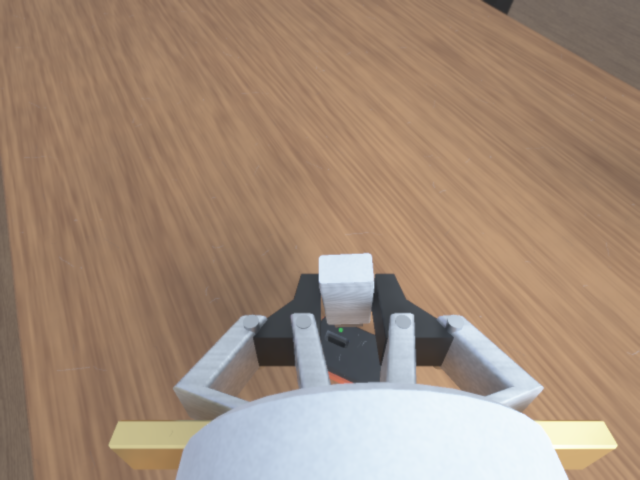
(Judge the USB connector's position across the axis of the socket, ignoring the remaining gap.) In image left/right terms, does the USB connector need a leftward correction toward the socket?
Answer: Yes
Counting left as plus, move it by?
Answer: 3.5 mm
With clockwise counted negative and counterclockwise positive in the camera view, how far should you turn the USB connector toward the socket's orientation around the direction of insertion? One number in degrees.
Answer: -24°
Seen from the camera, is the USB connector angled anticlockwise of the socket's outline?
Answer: Yes
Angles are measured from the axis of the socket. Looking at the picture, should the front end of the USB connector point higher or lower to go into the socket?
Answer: higher
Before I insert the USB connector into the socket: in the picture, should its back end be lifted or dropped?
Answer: Dropped
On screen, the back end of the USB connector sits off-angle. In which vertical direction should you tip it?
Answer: Down
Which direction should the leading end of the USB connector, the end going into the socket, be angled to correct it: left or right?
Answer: left
